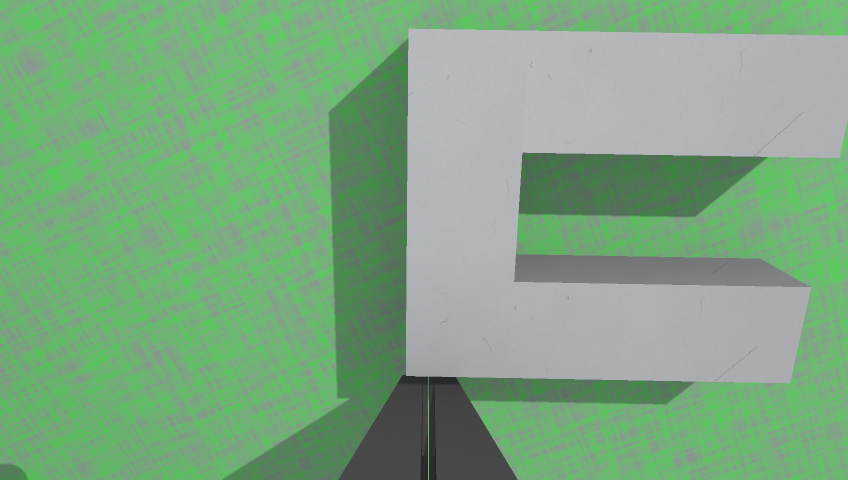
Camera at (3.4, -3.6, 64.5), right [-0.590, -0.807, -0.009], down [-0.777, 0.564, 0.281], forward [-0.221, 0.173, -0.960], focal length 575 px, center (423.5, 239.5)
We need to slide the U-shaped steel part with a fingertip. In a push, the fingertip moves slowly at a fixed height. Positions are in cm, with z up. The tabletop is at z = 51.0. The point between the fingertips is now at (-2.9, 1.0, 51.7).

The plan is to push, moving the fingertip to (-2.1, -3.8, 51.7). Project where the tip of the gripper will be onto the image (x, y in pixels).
(573, 262)

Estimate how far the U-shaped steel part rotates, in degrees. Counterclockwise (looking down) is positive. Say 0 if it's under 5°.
0
